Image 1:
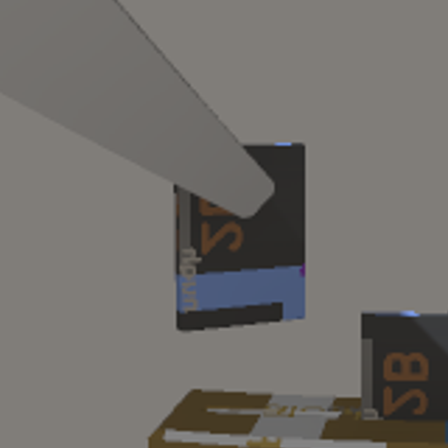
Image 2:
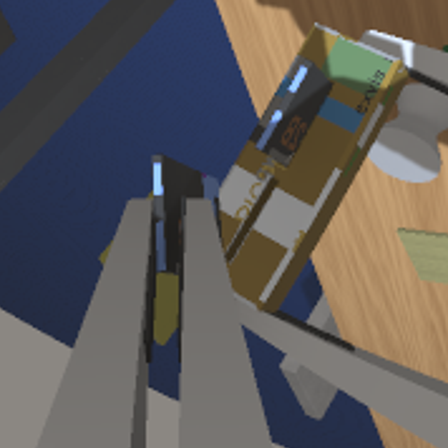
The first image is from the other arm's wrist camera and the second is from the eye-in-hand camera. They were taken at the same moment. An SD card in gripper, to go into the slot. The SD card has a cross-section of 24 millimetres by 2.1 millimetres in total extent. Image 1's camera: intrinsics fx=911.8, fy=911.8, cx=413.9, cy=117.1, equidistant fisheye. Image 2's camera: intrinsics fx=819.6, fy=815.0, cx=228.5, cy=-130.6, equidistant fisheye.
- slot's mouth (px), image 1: (270, 412)
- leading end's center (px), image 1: (242, 324)
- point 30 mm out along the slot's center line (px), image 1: (268, 250)
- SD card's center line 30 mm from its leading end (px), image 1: (241, 155)
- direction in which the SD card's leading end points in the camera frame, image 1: [-0.01, 1.00, 0.01]
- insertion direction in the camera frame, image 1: [-0.01, 1.00, 0.01]
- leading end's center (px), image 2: (217, 229)
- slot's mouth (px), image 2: (249, 220)
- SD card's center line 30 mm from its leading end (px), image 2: (163, 213)
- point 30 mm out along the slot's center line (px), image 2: (204, 204)
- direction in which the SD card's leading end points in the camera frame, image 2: [0.34, 0.49, 0.80]
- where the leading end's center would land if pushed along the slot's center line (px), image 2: (241, 236)
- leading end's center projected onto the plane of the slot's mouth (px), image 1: (244, 411)

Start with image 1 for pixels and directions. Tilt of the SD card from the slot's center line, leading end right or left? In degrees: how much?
0°

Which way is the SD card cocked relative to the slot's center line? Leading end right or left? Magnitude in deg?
0°

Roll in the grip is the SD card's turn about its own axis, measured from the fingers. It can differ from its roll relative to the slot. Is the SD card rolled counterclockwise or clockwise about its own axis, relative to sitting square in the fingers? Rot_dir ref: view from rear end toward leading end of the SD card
counterclockwise

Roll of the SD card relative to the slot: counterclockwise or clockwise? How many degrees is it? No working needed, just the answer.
counterclockwise, 36°

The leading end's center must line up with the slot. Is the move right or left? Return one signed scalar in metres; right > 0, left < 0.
0.005

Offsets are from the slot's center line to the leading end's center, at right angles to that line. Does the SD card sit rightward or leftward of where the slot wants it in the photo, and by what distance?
Leftward, 5 mm

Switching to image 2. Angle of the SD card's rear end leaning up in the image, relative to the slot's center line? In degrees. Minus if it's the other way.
0
